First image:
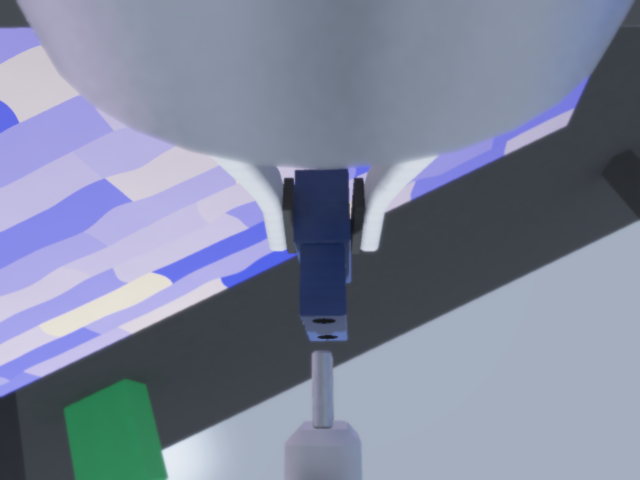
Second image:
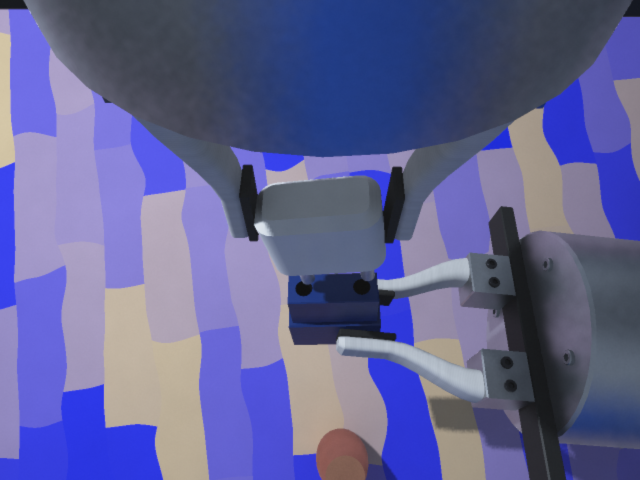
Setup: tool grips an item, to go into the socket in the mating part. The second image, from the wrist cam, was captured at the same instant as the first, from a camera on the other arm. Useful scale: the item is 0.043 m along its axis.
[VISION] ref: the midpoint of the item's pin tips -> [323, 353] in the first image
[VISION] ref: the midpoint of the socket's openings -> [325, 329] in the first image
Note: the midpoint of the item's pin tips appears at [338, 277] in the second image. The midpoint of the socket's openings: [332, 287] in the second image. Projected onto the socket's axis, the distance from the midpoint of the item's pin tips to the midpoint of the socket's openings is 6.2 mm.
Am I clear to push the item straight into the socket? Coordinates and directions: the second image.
Not yet. Swing the item's back end 6° right, pivoting on its tip. Move the item 1.9 mm left and 0.6 mm to the near side. Then slide it straight in.
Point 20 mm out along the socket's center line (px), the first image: [326, 414]
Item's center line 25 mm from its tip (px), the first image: [324, 466]
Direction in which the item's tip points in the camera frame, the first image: [-0.01, -0.96, 0.30]
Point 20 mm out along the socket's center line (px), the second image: [330, 258]
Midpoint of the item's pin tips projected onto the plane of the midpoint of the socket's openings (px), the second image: [338, 285]
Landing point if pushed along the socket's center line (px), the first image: [323, 328]
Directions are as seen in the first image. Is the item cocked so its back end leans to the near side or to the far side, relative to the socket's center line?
Far side
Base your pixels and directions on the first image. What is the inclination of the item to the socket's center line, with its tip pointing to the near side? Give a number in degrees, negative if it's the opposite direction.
6
